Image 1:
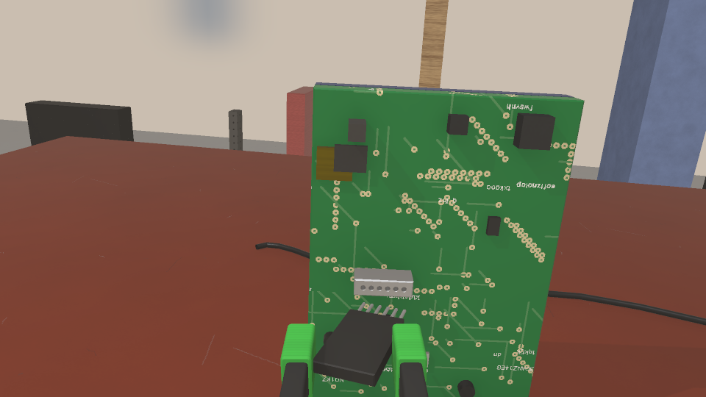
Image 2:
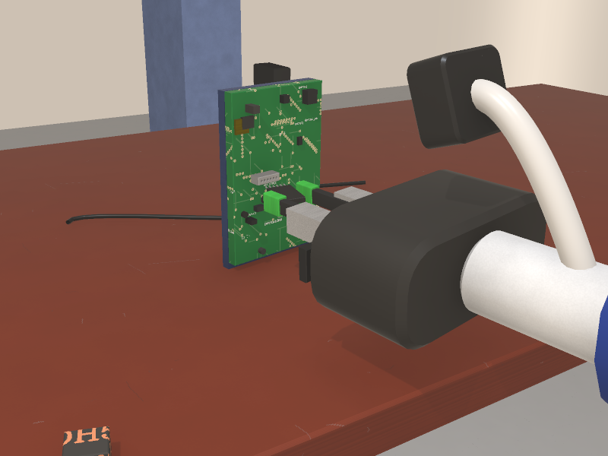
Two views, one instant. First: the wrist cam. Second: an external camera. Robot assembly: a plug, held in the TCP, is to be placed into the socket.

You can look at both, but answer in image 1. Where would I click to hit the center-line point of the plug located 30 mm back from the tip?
(349, 363)
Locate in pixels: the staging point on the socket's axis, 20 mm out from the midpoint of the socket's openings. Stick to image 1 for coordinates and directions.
(387, 323)
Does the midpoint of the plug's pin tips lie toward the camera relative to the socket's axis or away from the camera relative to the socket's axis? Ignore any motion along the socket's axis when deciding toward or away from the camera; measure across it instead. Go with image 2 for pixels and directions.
away
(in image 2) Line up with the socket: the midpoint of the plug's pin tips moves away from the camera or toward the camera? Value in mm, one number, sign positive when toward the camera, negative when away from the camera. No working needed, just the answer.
1.4
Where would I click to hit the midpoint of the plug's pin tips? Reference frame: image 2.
(274, 185)
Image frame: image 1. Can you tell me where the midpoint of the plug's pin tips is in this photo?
(384, 307)
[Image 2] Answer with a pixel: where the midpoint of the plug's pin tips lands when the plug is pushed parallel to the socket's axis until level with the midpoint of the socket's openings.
(269, 183)
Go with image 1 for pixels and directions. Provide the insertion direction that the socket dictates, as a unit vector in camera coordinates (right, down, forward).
[0.00, -0.32, 0.95]
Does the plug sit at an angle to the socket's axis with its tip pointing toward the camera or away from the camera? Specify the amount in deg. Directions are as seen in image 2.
away, 18°
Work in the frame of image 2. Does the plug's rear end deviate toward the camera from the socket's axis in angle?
yes
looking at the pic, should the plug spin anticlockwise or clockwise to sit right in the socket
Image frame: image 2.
clockwise
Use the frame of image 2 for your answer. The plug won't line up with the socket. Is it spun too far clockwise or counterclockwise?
It's spun 3° too far counterclockwise.
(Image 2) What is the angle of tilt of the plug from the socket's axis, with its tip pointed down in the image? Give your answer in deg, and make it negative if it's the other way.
-9
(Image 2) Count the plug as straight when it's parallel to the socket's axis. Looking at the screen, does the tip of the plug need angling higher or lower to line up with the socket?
Lower
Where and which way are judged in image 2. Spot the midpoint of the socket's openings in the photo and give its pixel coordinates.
(269, 179)
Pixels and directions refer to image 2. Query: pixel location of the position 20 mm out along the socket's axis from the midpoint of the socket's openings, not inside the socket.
(288, 186)
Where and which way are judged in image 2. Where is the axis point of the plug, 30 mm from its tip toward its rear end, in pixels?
(290, 199)
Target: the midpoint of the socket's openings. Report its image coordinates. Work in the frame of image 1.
(383, 288)
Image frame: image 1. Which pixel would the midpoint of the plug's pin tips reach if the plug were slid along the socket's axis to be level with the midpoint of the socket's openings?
(383, 297)
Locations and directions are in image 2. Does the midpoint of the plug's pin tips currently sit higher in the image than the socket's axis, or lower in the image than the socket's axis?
lower
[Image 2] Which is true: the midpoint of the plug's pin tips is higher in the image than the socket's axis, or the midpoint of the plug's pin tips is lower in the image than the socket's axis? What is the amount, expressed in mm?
lower, 2.8 mm
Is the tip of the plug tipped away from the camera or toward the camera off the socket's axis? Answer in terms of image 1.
away
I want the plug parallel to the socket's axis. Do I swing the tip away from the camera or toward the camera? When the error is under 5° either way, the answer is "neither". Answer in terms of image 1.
neither
